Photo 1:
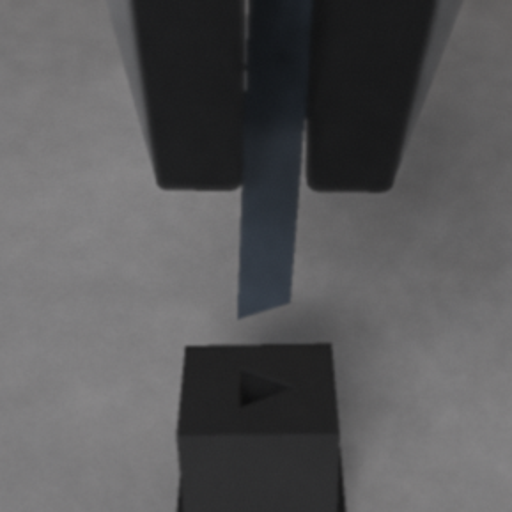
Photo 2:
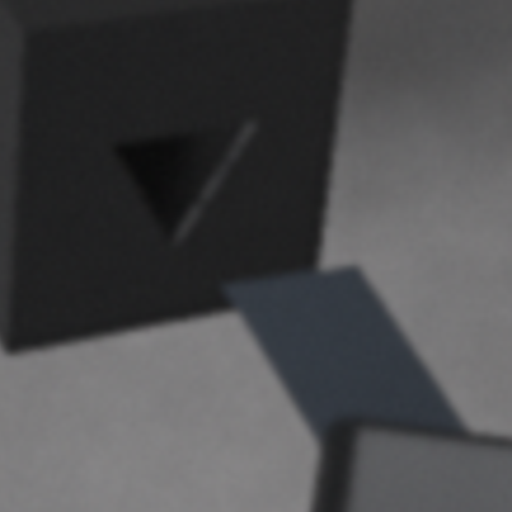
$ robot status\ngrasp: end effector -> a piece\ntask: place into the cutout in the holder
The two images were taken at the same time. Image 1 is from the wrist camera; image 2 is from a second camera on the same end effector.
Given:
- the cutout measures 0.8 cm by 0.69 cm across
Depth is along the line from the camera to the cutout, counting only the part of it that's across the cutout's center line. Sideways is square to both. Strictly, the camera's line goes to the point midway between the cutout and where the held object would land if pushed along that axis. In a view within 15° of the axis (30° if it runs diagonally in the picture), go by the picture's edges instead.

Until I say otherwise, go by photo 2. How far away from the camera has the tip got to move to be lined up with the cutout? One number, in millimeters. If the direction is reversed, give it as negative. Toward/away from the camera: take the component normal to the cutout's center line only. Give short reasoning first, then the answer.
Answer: Photo 2: tip at [285, 308], cutout at [180, 172]
Photo 1: tip at [255, 301], cutout at [258, 387]
Let g be the gap along the axis, d the offset away from photo 2's camera, and s the offset to the right in photo 2
s ≈ 0.0 mm
In photo 2 it looks 8.6 mm out along the axis: 0.65 g + 0.76 d = 8.6
In photo 1 it looks -0.1 mm across the axis (right is positive): 0.83 d - 0.56 s = -0.1
Solving: g = 13.4 mm, d = -0.1 mm
Final answer: 0.1
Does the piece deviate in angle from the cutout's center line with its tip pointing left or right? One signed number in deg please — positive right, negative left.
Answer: 4
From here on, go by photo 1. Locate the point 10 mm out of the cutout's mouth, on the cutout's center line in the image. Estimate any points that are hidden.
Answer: [256, 323]
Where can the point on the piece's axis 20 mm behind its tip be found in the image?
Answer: [262, 150]
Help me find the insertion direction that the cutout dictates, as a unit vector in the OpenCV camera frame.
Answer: [0.04, 0.76, 0.65]
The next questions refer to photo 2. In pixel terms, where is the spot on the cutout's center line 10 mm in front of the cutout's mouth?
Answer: [259, 274]
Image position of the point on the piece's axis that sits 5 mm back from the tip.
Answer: [324, 370]
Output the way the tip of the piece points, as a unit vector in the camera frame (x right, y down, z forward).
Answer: [-0.45, -0.59, 0.67]
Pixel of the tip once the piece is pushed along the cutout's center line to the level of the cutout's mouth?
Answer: [179, 171]
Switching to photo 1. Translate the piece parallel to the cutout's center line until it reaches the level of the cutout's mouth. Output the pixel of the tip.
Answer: [257, 387]
